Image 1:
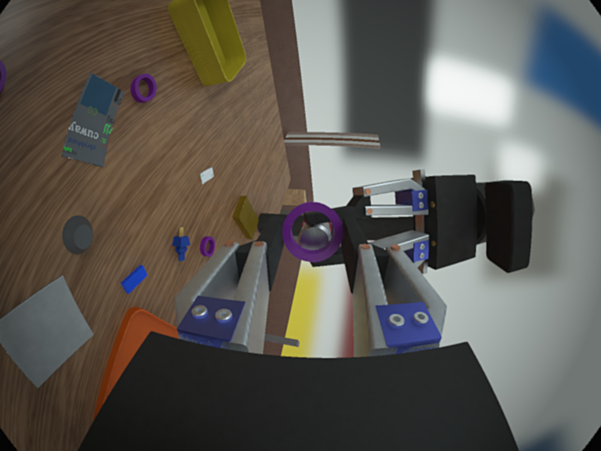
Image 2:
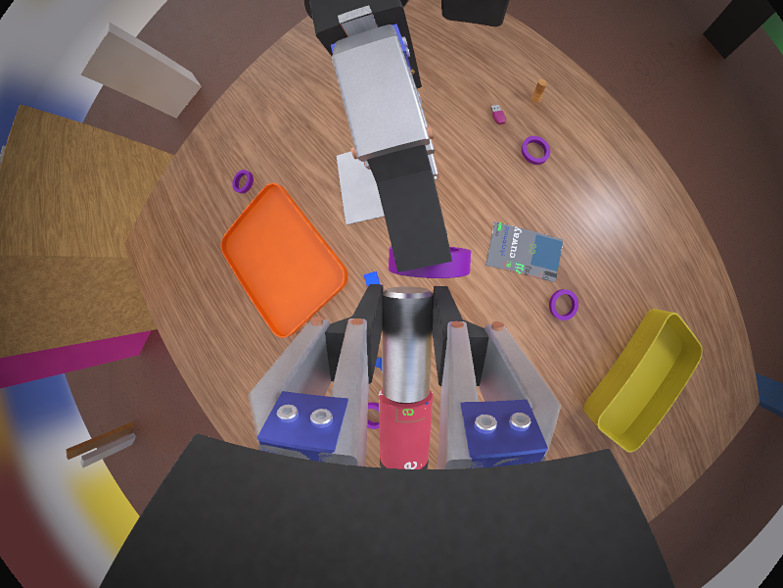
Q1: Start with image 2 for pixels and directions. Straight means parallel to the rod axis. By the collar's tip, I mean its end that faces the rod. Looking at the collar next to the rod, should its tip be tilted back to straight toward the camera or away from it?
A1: Its tip should be tilted back toward the camera.
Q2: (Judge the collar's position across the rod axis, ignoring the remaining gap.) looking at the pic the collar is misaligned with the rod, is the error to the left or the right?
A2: to the right
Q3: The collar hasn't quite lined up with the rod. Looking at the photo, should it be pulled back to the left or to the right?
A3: It should be pulled back to the left.
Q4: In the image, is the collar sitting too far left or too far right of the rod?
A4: Right
